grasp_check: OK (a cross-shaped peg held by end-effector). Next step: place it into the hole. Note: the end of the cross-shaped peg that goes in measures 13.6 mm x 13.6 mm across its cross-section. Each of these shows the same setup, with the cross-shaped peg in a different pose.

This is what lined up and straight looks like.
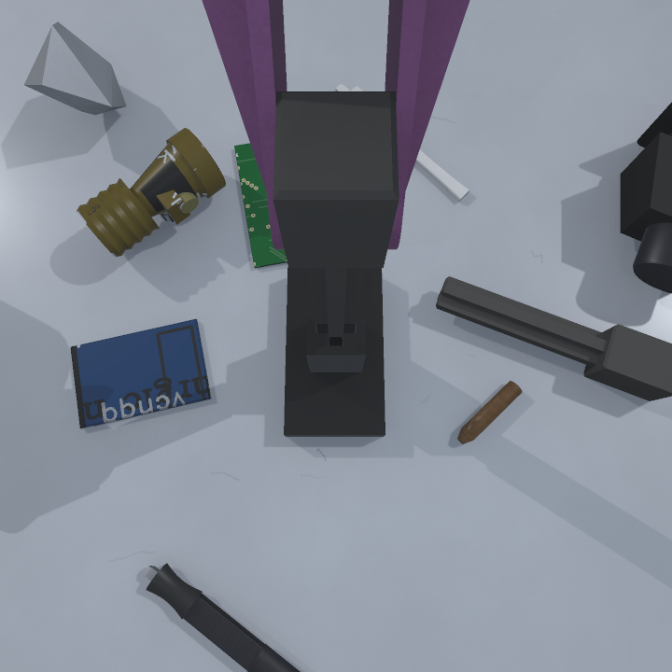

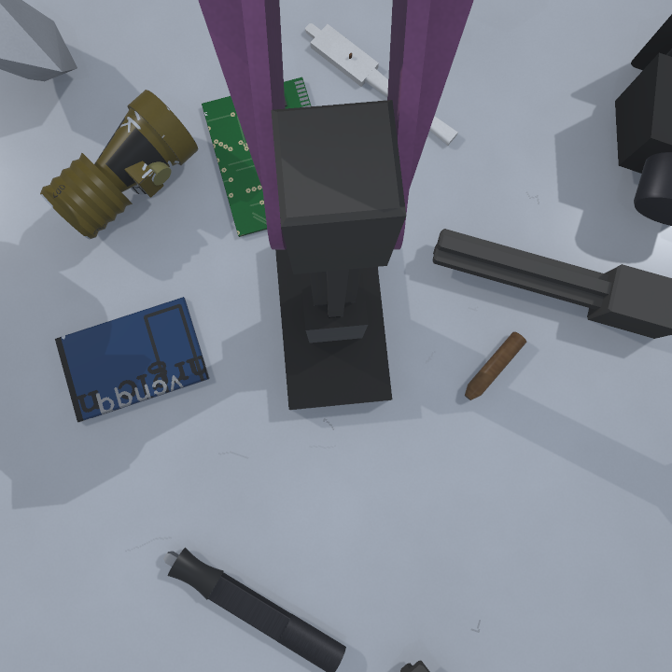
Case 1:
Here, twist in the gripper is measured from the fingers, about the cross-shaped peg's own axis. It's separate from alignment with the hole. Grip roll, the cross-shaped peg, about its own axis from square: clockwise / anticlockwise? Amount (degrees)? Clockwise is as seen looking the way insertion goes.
Anticlockwise, 6°
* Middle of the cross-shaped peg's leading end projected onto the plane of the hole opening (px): (333, 297)
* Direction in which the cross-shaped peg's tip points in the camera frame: [-0.01, 0.14, 0.99]

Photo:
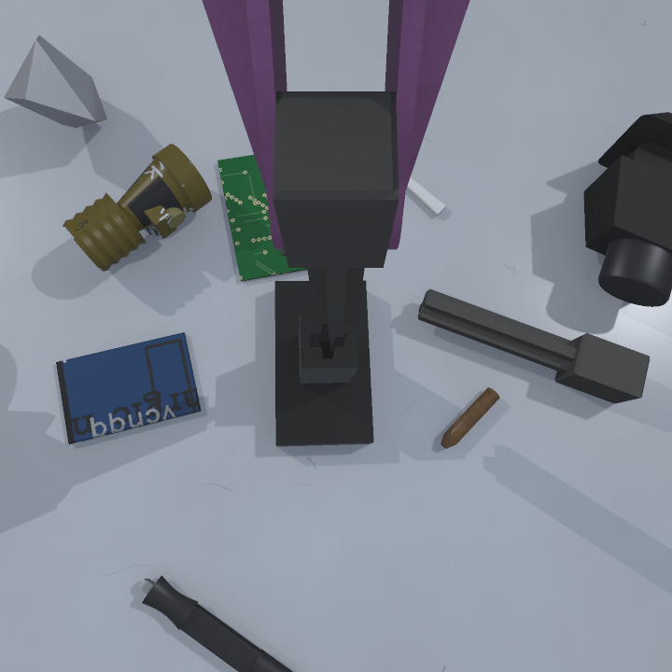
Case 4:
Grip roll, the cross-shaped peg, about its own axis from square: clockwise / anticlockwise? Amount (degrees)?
0°
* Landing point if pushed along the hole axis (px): (332, 332)
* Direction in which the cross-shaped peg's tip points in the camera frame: [0.00, 0.25, 0.97]

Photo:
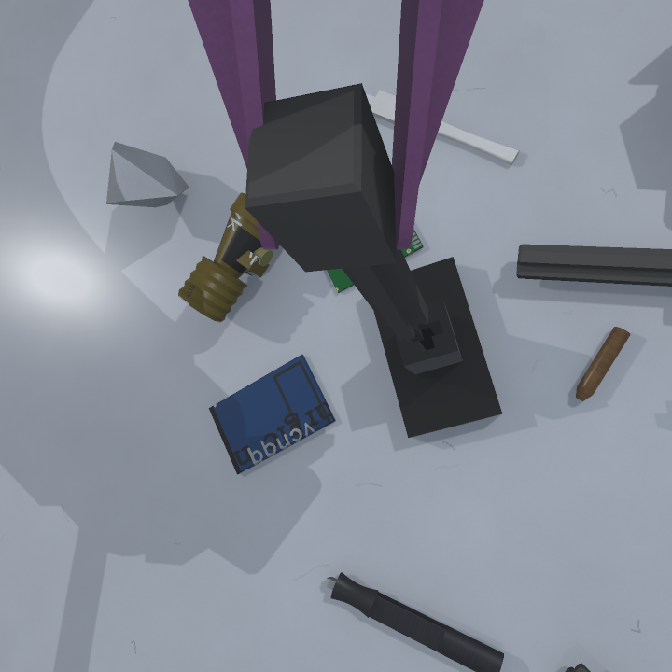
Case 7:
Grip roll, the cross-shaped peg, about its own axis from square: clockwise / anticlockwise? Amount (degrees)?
Clockwise, 1°
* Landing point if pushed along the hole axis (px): (418, 333)
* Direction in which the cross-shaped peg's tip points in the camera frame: [0.29, 0.25, 0.92]

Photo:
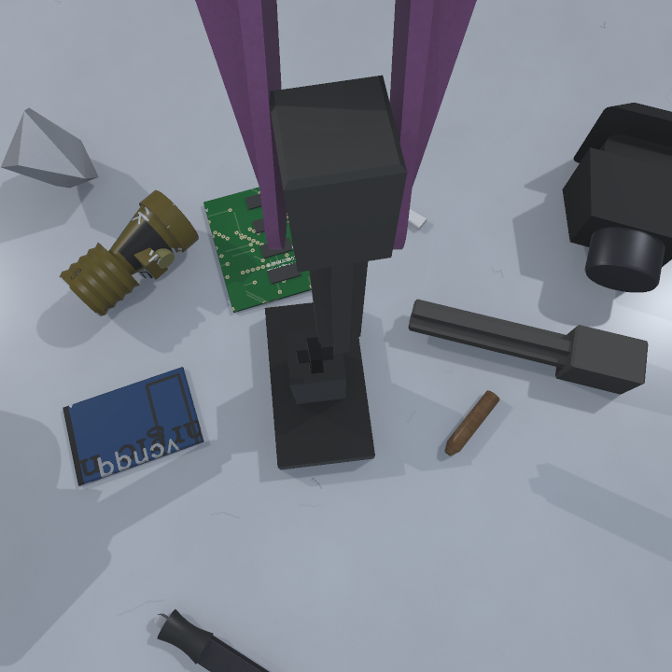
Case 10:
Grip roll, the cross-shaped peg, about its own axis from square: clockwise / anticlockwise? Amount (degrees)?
Anticlockwise, 10°
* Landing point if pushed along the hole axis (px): (338, 355)
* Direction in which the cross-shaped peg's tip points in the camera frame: [0.01, 0.33, 0.95]

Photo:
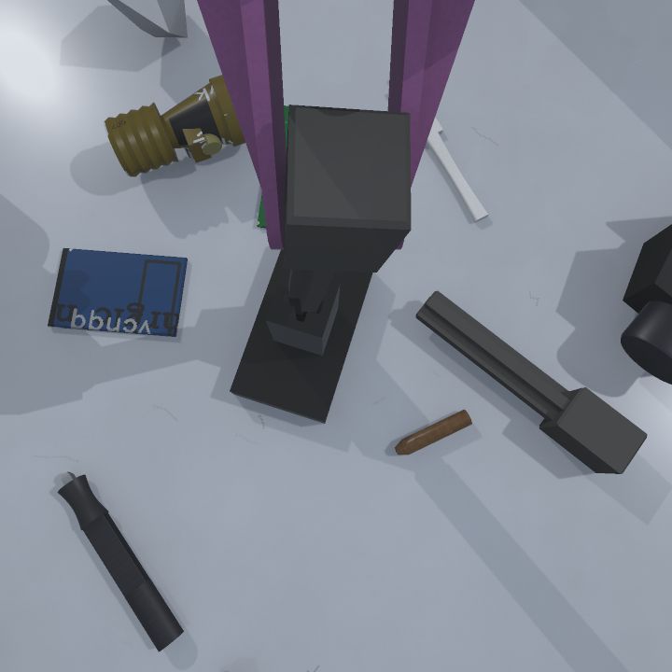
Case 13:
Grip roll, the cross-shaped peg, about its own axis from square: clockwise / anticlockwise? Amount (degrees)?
0°
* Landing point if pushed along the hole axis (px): (309, 301)
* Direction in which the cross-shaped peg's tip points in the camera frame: [-0.11, 0.12, 0.99]

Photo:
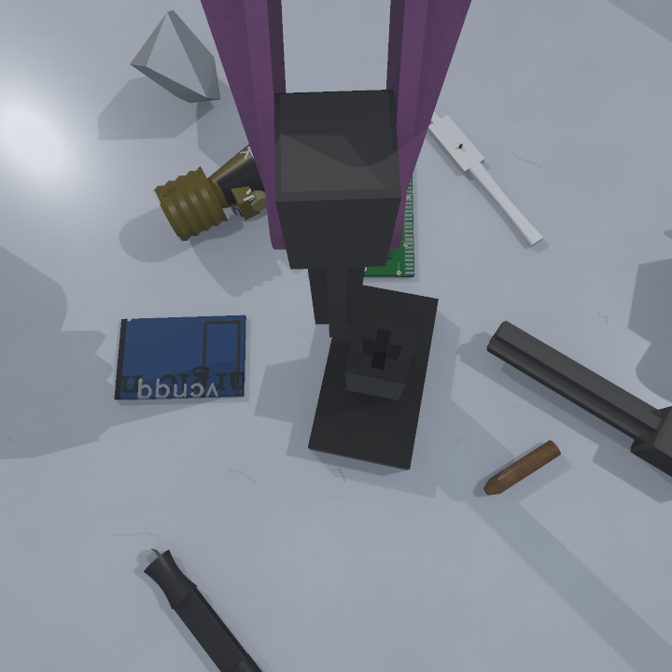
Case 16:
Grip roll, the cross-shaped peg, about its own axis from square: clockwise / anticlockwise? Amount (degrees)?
Anticlockwise, 2°
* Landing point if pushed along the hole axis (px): (336, 326)
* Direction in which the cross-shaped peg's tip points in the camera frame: [0.00, 0.25, 0.97]

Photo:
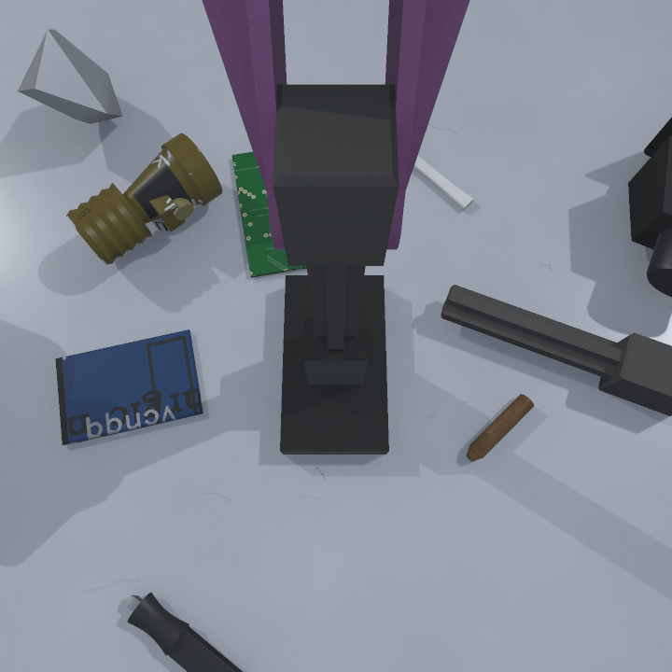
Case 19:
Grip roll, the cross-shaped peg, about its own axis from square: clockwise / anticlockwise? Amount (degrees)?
0°
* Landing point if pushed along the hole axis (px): (336, 330)
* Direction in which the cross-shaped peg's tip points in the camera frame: [0.00, 0.31, 0.95]
